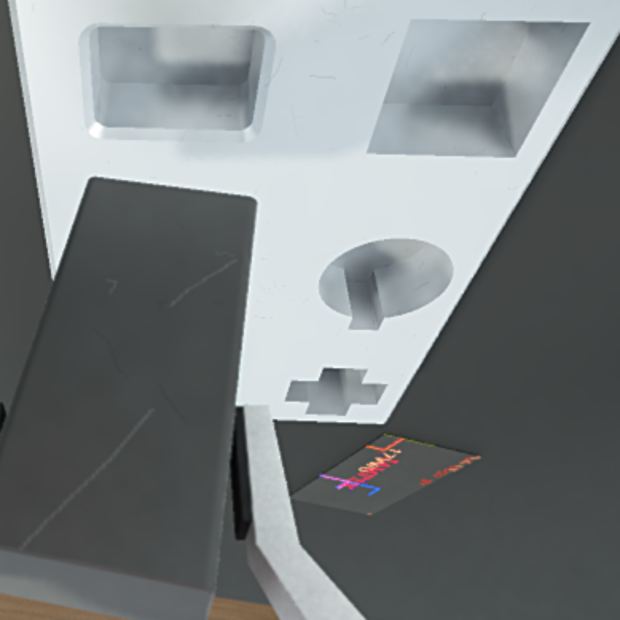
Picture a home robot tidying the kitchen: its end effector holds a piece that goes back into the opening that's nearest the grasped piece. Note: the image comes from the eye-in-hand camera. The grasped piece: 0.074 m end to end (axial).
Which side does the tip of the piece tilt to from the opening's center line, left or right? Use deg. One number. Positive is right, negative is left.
8

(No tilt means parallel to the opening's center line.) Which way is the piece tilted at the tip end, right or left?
Right

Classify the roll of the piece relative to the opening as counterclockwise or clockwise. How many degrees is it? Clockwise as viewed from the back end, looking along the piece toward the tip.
0 deg

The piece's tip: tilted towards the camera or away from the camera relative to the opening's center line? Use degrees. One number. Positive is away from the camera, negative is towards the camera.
1

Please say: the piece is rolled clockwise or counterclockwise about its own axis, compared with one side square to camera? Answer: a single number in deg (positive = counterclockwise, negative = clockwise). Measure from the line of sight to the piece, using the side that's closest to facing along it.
7

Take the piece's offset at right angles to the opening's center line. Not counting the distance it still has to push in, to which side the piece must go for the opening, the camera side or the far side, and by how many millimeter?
To the camera side, 17 mm.

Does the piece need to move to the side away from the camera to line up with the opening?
No

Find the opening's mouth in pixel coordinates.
[174, 87]

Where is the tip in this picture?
[169, 226]

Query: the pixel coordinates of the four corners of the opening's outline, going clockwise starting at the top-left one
[87, 31], [268, 35], [251, 136], [93, 132]

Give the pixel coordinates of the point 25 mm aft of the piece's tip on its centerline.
[149, 321]

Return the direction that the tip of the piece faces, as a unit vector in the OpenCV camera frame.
[0.19, -0.76, 0.62]

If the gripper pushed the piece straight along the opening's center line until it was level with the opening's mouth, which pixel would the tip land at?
[171, 147]

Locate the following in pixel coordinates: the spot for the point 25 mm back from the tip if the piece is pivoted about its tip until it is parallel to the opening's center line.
[167, 323]
